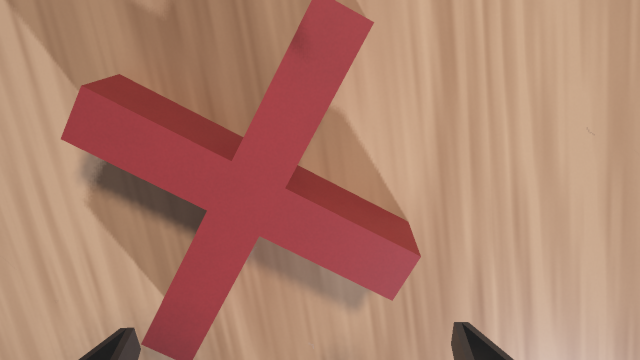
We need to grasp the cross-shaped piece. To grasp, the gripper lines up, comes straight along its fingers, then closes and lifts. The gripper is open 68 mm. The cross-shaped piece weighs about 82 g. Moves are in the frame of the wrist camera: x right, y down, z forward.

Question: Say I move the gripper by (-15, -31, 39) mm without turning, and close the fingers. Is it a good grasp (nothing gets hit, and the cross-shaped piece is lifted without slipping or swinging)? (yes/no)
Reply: yes

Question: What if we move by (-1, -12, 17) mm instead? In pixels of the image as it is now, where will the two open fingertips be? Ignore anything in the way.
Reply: (154, 271) and (429, 265)

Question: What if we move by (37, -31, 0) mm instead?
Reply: (305, 197) and (623, 189)
